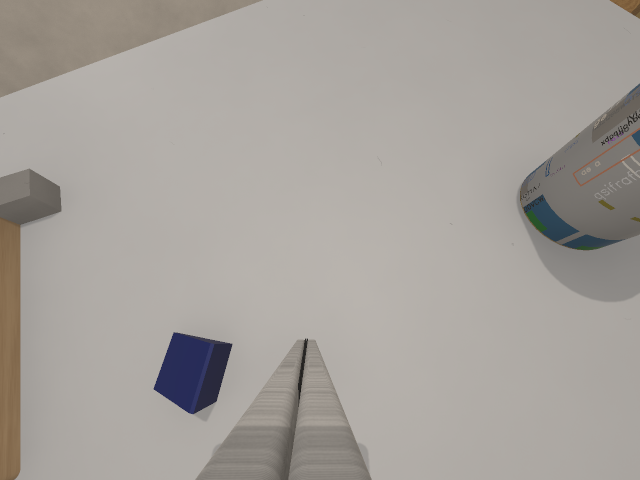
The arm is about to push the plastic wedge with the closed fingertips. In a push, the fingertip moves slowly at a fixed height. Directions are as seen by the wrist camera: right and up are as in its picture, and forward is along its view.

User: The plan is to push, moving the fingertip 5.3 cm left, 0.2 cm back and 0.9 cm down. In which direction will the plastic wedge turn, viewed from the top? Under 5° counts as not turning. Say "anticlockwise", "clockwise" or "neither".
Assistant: neither

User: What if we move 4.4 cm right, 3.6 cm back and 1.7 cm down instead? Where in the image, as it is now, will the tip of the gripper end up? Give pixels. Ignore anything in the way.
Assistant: (406, 427)

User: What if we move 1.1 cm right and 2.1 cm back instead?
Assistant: (327, 369)

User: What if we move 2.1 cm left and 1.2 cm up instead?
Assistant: (268, 329)

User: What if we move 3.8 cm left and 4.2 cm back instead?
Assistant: (205, 394)

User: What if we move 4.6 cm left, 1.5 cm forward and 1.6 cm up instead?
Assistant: (231, 314)
